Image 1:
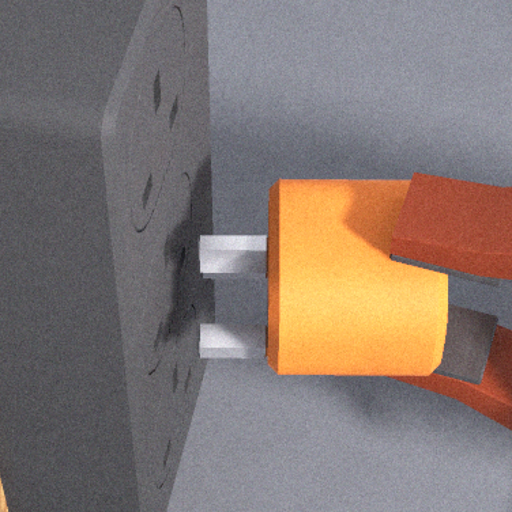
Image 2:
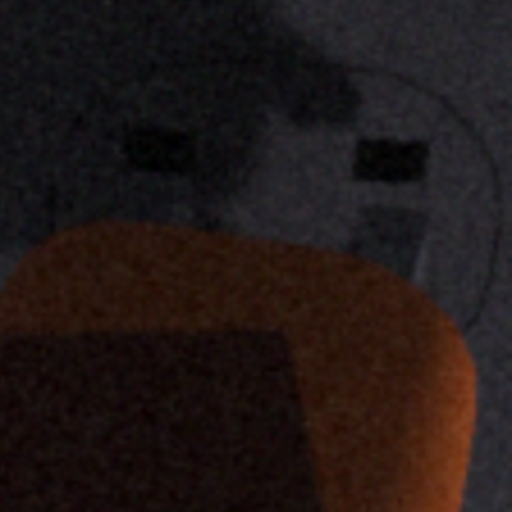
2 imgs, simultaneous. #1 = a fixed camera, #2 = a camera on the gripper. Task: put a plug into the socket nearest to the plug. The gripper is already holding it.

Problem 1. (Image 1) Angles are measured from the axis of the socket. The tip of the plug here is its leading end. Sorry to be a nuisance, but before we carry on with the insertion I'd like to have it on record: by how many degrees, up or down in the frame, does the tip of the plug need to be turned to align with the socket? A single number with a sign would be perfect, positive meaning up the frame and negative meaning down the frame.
+9°
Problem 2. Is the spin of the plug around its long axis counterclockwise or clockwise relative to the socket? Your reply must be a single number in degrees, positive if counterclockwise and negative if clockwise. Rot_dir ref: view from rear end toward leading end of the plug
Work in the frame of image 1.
0
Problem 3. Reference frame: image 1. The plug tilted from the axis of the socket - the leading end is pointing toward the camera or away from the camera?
Toward
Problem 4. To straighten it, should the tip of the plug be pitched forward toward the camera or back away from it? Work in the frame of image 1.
The tip should be pitched back away from the camera.
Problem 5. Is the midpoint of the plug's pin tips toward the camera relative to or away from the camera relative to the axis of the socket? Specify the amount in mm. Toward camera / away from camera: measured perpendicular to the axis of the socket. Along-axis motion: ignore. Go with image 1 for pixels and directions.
1.3 mm toward
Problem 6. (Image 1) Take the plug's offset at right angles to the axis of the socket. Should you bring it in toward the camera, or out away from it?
Out away from it
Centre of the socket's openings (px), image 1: (168, 272)
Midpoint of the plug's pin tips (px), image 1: (198, 275)
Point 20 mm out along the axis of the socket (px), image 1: (256, 287)
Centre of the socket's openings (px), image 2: (270, 239)
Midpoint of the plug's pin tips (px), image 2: (271, 290)
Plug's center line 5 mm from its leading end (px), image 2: (259, 319)
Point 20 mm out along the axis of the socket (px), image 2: (265, 359)
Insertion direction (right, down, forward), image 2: [0.09, -0.58, 0.81]
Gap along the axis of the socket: 7.0 mm
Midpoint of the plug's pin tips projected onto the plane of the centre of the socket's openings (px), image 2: (272, 252)
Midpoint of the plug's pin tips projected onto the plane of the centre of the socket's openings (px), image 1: (167, 270)
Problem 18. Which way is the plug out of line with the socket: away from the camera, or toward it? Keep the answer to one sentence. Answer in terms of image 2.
It is out of line away from the camera.
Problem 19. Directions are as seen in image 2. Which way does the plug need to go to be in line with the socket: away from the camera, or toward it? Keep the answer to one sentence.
It needs to go toward the camera.
